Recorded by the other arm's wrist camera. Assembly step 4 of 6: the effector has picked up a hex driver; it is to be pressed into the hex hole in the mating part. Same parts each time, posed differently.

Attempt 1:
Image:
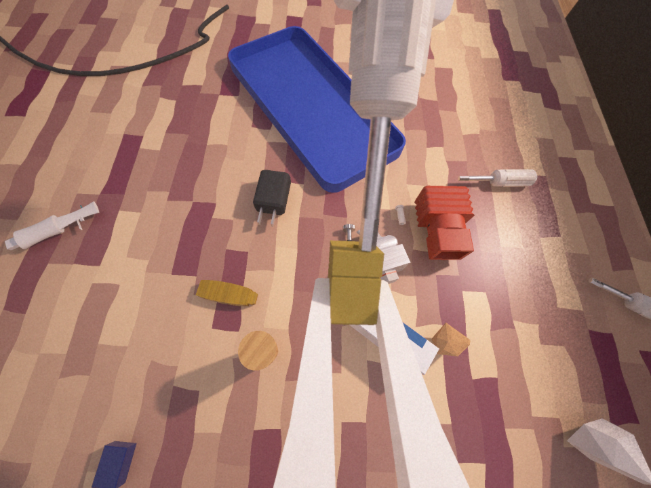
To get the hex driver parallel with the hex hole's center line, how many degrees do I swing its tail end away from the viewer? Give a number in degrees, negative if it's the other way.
+6
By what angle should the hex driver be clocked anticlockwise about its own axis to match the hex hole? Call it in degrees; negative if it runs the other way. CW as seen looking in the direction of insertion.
-13
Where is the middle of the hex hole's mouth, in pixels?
x=355, y=246
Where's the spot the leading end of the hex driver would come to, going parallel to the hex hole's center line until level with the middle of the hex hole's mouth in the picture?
x=366, y=250

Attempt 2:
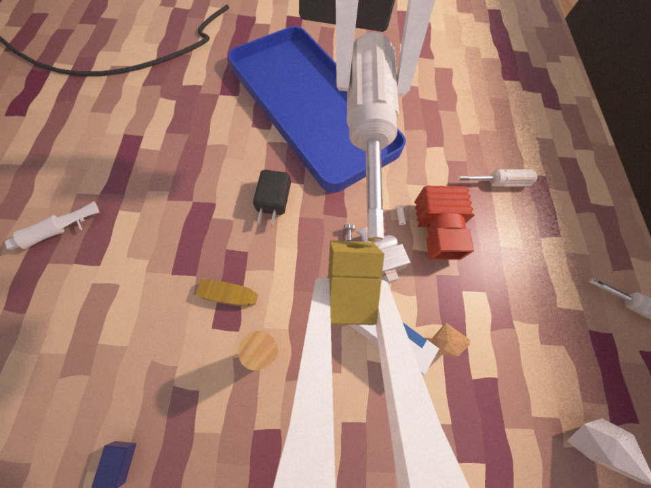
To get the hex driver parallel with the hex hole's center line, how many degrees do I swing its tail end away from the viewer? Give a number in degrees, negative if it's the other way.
-29
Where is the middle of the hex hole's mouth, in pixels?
x=355, y=246
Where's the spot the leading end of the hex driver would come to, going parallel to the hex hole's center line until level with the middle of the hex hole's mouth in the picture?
x=374, y=247

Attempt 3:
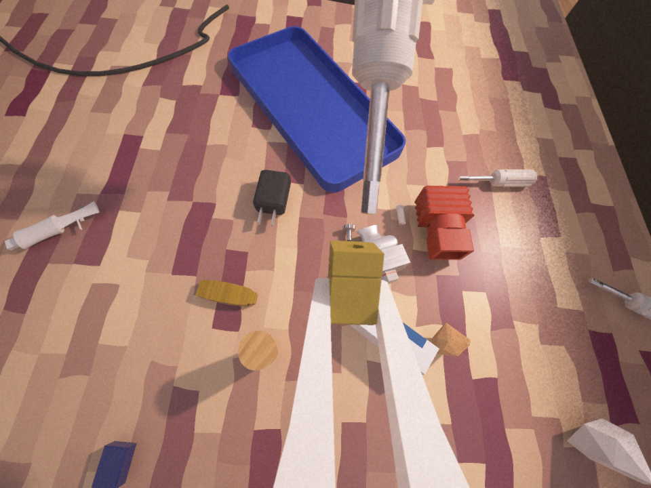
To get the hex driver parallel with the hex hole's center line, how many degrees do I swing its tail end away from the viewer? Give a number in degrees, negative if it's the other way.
0
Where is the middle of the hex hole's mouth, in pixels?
x=355, y=246
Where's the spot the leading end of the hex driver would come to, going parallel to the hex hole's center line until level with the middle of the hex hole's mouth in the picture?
x=365, y=246
